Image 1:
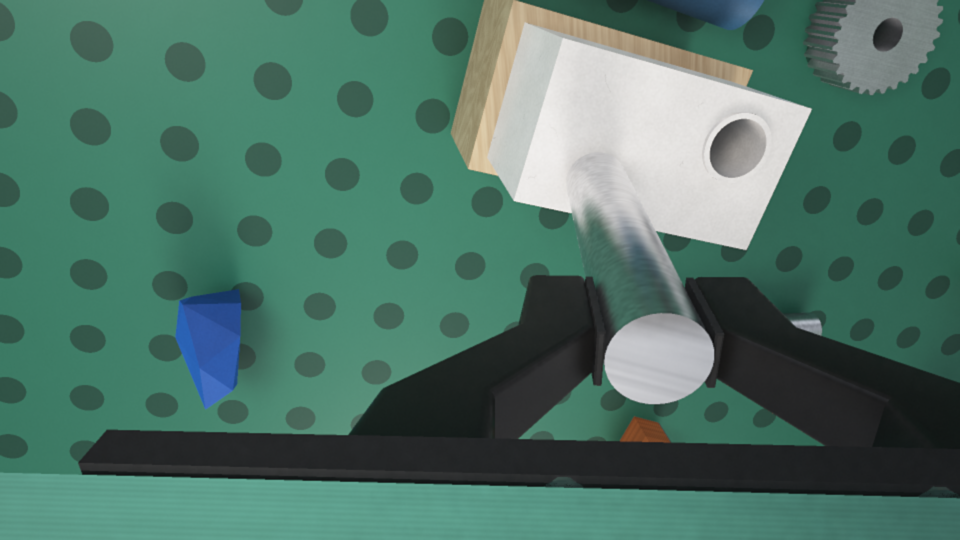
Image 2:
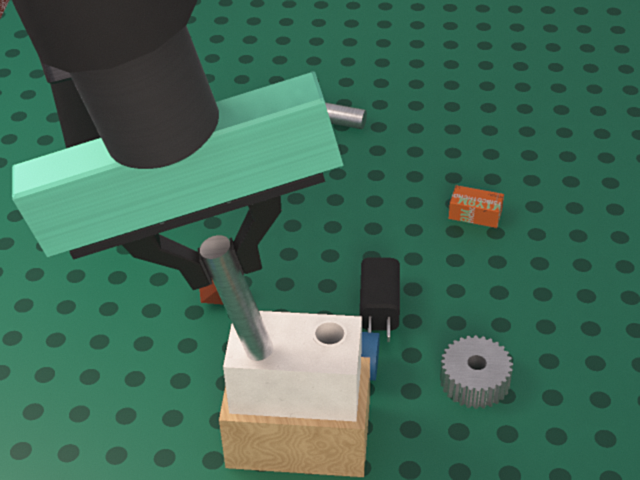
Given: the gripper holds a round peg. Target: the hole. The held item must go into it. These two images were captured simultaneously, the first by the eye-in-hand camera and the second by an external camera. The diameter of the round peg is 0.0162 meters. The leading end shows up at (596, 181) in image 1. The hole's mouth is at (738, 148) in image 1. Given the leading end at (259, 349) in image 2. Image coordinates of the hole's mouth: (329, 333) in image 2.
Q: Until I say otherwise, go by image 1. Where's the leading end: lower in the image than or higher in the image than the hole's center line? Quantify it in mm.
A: lower, 6.5 mm

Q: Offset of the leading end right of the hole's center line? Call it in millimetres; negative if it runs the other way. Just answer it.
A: -41.6

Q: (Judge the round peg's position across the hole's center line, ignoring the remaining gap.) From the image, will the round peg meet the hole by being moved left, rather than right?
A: No

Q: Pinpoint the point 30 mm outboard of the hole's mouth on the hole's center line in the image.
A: (802, 182)

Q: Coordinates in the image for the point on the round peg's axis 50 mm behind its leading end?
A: (623, 258)

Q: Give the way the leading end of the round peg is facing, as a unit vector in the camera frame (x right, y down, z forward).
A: [0.05, -0.43, 0.90]

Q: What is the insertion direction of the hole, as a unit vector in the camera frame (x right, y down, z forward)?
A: [-0.16, -0.43, 0.89]

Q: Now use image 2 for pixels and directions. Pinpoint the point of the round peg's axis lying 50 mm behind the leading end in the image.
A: (235, 292)

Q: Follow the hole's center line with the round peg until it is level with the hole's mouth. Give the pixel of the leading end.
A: (260, 352)

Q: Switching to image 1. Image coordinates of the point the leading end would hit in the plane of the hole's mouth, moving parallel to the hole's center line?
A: (592, 178)
